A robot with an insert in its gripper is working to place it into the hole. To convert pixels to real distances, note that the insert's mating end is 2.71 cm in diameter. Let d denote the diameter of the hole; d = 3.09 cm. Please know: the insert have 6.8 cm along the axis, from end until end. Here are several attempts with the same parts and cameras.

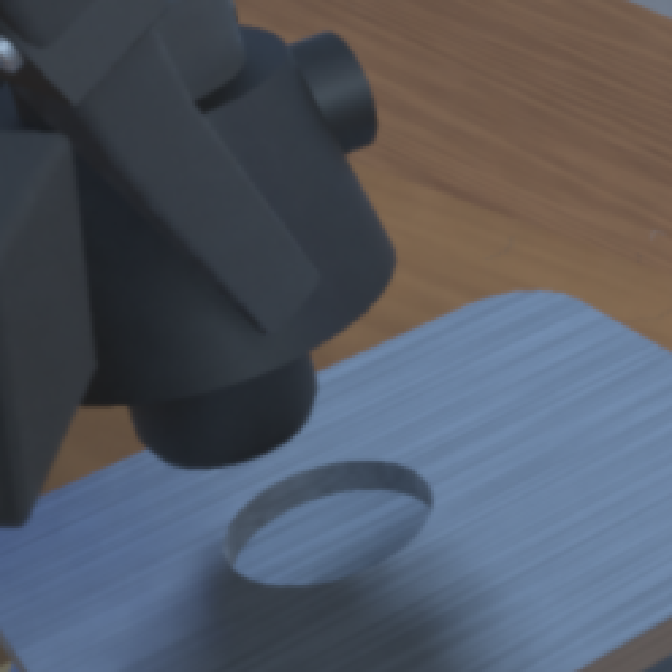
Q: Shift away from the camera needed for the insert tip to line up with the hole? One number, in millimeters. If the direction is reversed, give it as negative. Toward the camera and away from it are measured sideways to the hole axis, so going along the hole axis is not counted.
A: -12.4
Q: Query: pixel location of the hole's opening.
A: (328, 519)

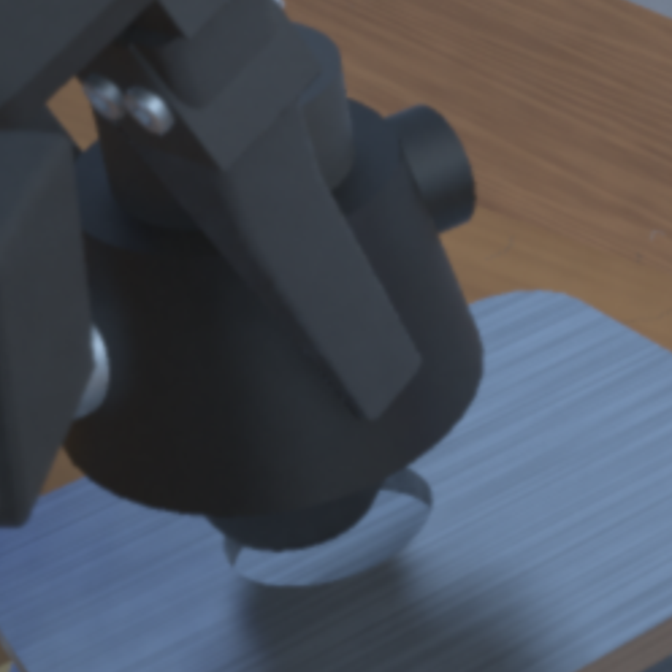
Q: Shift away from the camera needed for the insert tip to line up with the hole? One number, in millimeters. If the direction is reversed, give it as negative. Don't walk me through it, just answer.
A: +1.8
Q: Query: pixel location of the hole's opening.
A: (328, 519)

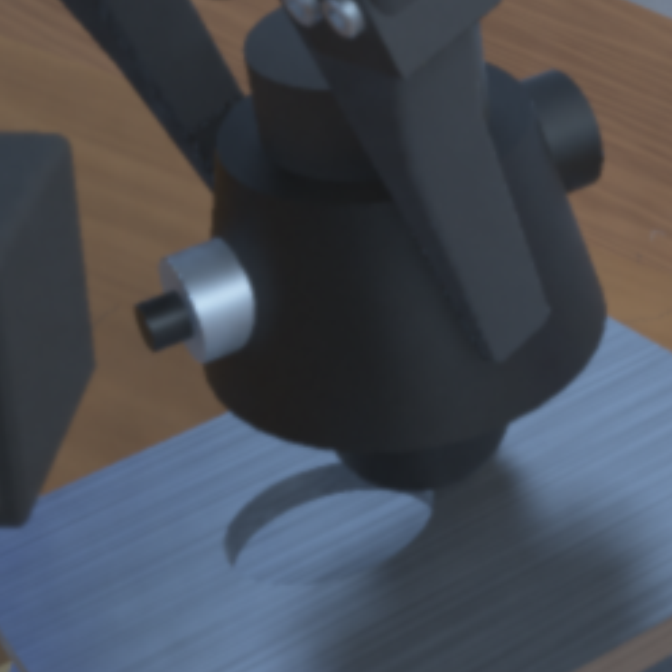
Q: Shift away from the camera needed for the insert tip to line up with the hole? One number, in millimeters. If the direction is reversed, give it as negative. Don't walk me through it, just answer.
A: -8.4
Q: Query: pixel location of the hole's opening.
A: (328, 519)

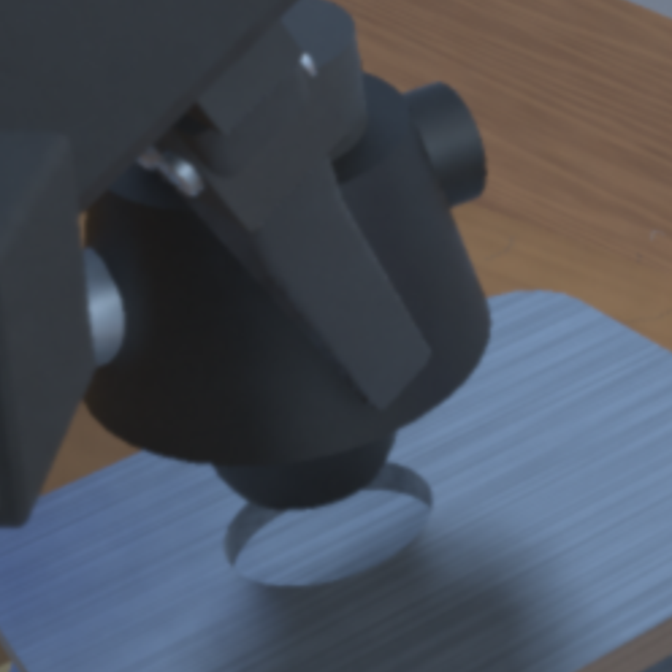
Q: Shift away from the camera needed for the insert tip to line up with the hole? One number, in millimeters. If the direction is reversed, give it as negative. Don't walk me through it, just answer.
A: -7.3
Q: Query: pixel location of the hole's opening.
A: (328, 519)

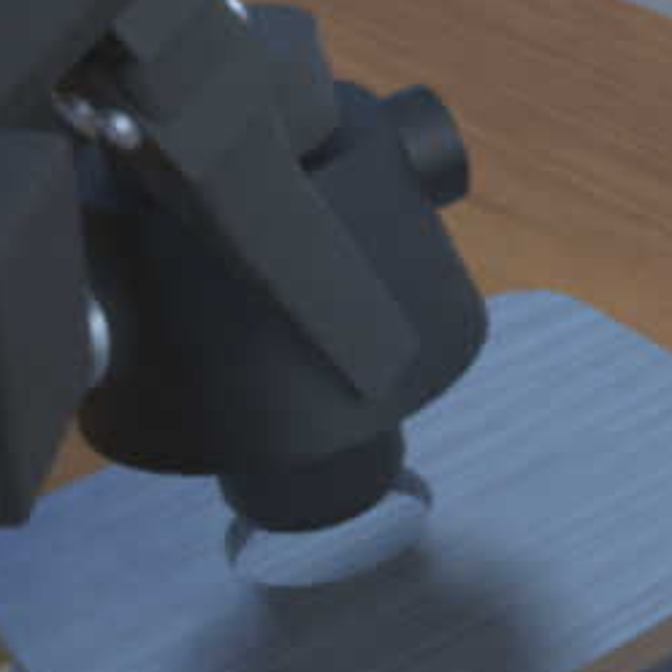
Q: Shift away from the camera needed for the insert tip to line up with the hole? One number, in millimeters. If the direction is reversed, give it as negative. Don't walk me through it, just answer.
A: 0.0
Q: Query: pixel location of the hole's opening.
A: (328, 519)

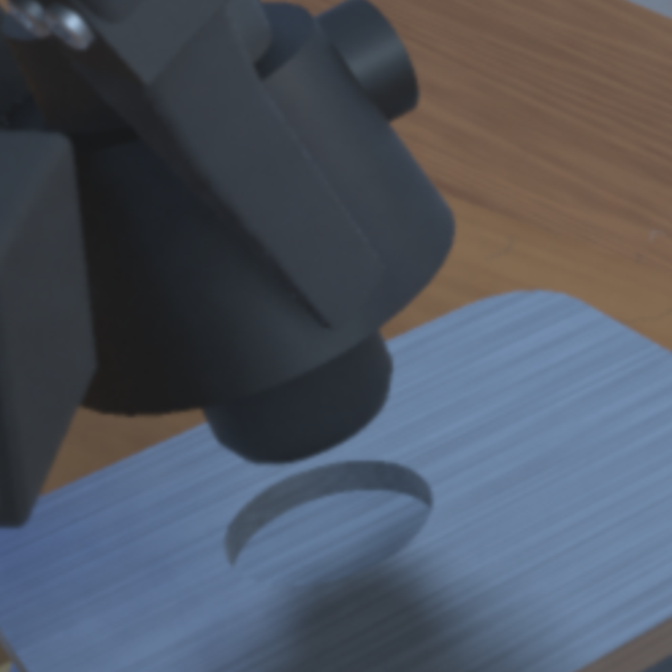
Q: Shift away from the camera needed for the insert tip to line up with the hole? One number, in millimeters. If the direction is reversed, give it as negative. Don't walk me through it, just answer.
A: -2.1
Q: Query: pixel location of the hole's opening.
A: (328, 519)

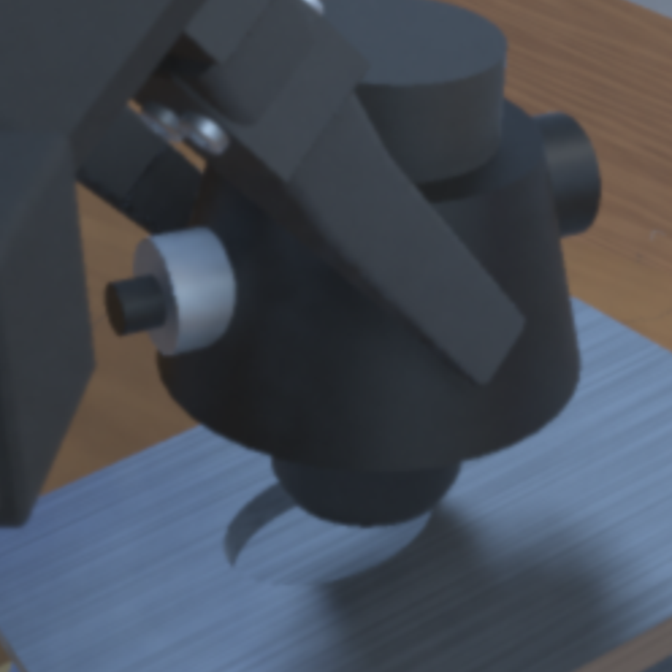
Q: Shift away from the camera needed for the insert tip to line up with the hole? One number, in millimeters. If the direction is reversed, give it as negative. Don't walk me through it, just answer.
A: +2.2
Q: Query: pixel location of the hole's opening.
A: (328, 519)

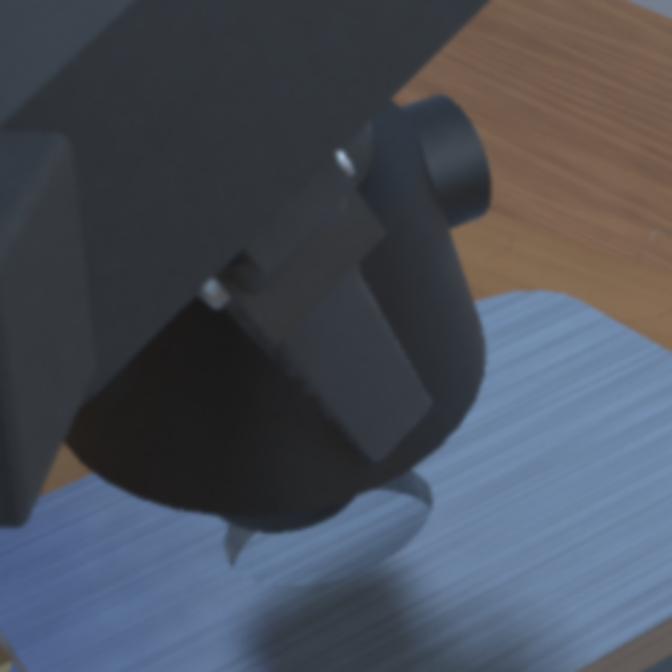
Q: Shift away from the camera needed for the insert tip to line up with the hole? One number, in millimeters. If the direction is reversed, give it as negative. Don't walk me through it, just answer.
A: +2.6
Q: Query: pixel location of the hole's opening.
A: (328, 519)
